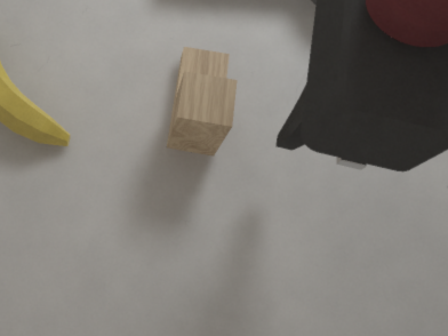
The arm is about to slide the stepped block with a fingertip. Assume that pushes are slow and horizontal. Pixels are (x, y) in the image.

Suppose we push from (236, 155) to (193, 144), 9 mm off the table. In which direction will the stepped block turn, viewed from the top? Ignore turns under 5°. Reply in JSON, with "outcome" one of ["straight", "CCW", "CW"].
{"outcome": "CW"}

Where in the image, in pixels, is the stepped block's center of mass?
(200, 105)
